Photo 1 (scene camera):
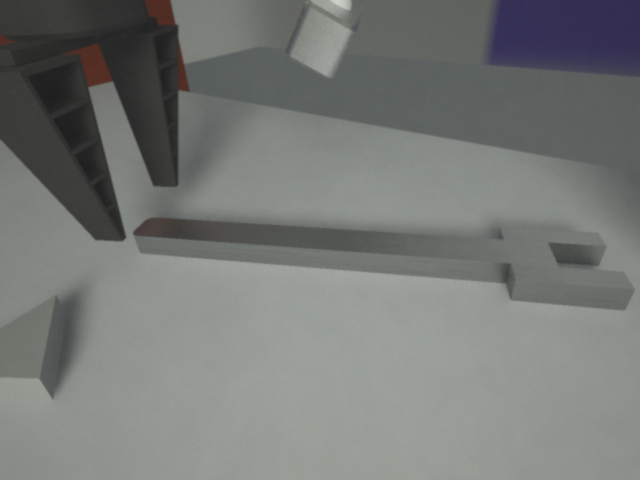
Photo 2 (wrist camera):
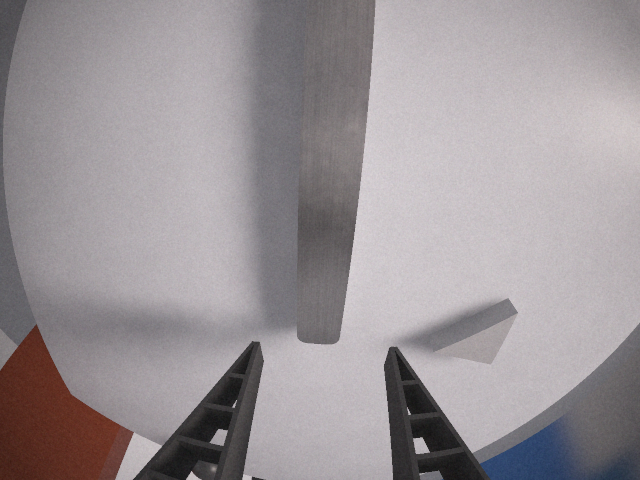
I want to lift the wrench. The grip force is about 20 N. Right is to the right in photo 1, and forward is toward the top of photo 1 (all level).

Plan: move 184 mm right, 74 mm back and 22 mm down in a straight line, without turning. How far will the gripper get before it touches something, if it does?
About 135 mm
